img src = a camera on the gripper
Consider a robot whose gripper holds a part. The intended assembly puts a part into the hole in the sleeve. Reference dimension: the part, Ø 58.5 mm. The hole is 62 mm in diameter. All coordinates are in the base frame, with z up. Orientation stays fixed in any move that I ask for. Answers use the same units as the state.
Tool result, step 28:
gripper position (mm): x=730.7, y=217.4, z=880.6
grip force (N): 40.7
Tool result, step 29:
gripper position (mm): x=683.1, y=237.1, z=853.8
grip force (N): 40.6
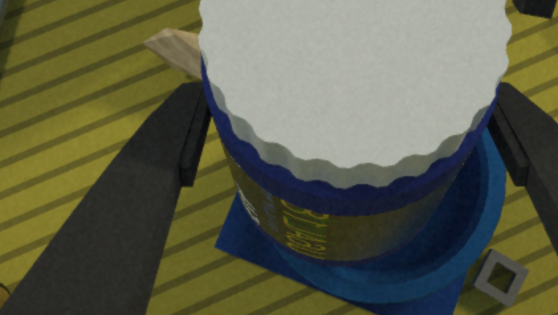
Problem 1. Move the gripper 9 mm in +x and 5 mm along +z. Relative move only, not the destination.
x=9.0, y=0.0, z=5.0
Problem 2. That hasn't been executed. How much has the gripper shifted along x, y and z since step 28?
x=-47.6, y=19.7, z=-26.8
